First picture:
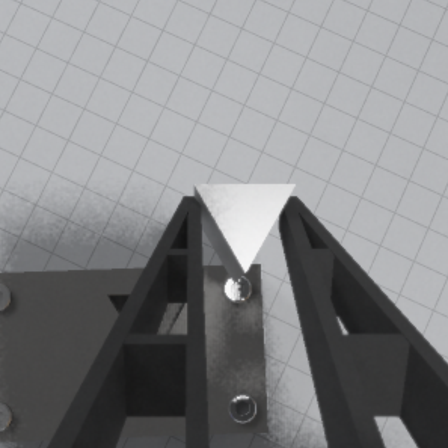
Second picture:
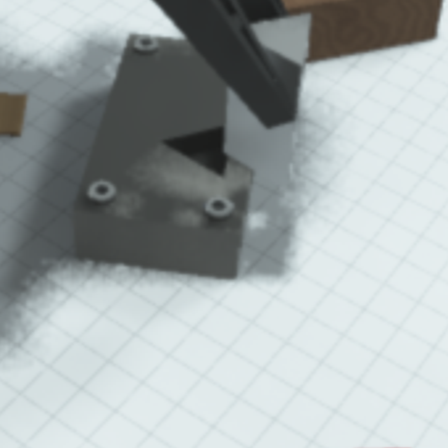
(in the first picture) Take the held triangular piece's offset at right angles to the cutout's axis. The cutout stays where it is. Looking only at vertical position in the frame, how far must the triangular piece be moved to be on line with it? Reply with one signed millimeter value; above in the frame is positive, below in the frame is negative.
-16.0 mm
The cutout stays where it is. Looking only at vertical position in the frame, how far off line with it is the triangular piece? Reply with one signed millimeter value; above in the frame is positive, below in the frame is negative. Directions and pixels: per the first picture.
+16.0 mm
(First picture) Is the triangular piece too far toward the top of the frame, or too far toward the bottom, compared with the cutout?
Too far toward the top
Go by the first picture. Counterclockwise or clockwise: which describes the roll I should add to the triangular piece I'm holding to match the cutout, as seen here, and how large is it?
Counterclockwise, 2°.
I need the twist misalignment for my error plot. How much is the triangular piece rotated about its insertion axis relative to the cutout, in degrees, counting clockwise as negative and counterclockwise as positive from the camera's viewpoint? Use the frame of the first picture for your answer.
-2°
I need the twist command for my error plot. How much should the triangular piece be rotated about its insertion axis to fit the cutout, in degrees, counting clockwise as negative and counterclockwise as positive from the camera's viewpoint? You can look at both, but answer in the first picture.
2°
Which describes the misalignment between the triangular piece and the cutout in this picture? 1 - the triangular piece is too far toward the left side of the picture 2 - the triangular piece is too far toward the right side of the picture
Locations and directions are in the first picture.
2
